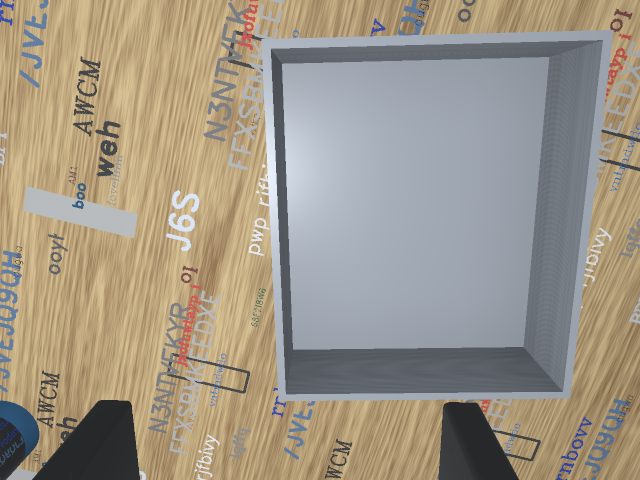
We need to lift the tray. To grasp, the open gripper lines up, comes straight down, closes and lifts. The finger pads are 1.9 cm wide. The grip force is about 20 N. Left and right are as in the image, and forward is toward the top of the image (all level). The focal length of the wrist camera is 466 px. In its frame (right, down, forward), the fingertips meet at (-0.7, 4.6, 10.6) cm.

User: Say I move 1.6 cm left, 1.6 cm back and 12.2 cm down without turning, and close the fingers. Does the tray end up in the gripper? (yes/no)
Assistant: no
